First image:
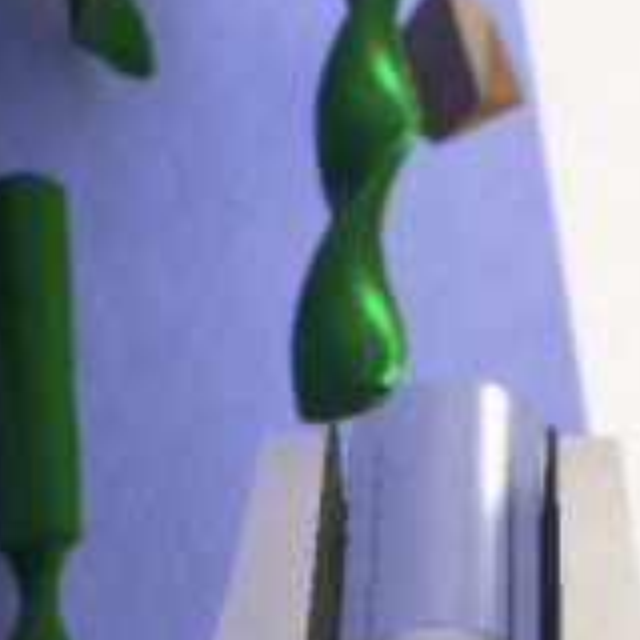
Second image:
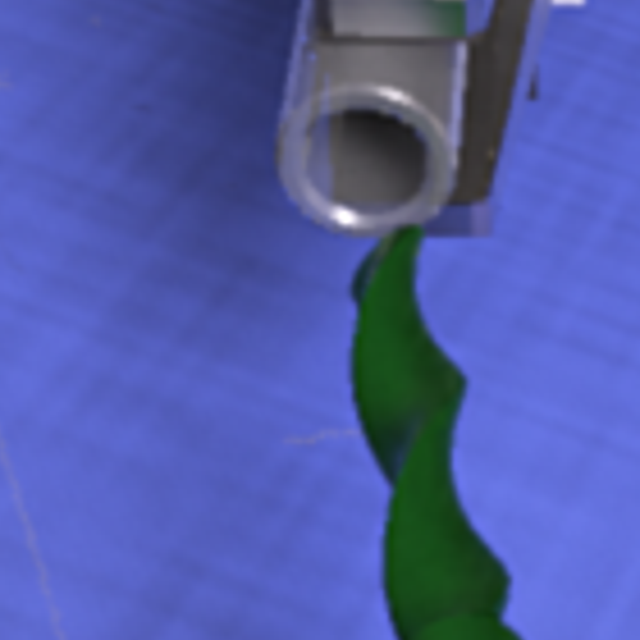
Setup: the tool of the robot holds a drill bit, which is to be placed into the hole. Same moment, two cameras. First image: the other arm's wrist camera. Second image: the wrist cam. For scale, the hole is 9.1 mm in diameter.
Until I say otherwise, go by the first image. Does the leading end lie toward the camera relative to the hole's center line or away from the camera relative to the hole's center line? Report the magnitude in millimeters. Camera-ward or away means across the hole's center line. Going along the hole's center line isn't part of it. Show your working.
The first image: leading end at (343, 403), hole at (446, 439)
The second image: leading end at (386, 264), hole at (365, 167)
Let g be the gap along the axis, d the offset away from the first image's camera, and s the offset to the right in the first image
s ≈ -7.1 mm
In the first image it looks 2.2 mm out along the axis: 0.76 g - 0.65 d - 0.02 s = 2.2
In the second image it looks 2.5 mm across the axis (right is positive): -0.97 d - 0.24 s = 2.5
Solving: g = 2.0 mm, d = -0.8 mm
So: Toward, 0.8 mm
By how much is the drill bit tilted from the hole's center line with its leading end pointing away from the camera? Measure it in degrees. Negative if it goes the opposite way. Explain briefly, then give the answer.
Leading end at (343, 403)
30 mm back along its center line: (371, 70)
If it were straight, that would be at (366, 119)
The difference has a component of 53.1 px toward the camera
At about 9.98 px/mm, that's 53.1 / 9.98 = 5.3 mm
Its tail end leans asin(5.3 / 30) = 10° that way, so its leading end points away from the camera
So: 10
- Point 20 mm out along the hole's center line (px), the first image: (452, 237)
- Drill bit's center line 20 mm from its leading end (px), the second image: (418, 432)
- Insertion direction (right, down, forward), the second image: [0.02, -0.73, 0.69]
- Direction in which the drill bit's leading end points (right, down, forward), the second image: [-0.16, -0.70, 0.69]
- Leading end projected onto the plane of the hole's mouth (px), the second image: (388, 248)
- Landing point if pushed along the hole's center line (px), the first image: (342, 425)
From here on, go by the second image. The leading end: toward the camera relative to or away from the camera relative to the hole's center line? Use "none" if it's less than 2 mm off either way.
Away
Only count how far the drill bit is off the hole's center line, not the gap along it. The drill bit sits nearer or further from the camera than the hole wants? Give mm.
Further, 6.8 mm.
